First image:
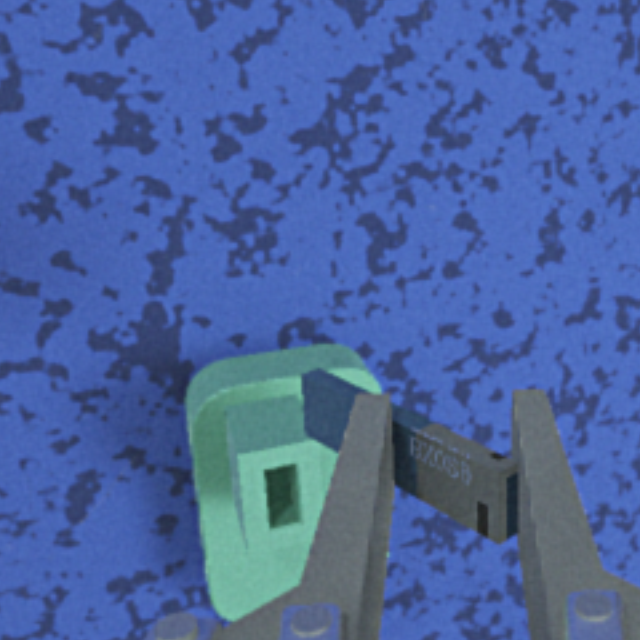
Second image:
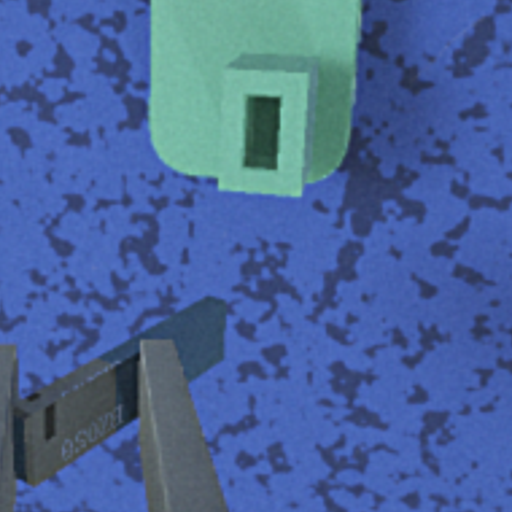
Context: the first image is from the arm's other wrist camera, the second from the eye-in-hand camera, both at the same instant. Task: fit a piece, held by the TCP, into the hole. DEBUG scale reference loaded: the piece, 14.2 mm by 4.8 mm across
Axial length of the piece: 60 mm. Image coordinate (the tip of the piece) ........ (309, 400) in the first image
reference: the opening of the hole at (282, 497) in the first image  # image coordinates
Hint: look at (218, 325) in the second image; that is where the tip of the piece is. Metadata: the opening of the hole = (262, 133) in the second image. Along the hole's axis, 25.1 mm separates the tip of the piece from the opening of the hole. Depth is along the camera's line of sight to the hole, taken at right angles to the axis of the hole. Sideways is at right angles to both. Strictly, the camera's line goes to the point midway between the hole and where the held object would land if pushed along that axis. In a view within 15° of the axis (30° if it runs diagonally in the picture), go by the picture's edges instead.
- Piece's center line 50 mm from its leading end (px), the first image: (471, 484)
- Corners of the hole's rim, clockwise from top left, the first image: (264, 471), (296, 464), (300, 523), (269, 530)
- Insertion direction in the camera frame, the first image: [-0.43, -0.27, 0.86]
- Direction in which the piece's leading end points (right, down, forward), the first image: [-0.75, -0.20, 0.64]
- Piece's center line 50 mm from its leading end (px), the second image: (60, 423)
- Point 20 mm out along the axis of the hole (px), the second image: (248, 153)
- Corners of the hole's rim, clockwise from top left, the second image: (247, 95), (281, 97), (276, 170), (243, 167)
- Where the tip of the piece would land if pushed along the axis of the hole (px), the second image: (238, 283)
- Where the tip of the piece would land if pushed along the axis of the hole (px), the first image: (288, 357)

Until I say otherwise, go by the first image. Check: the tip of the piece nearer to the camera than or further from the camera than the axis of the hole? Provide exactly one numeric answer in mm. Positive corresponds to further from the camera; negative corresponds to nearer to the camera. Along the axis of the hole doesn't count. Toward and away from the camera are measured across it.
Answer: -36

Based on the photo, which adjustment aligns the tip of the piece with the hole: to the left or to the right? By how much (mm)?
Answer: Left, 14 mm

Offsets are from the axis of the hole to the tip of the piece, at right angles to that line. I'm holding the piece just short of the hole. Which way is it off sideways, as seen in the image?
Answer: Right.
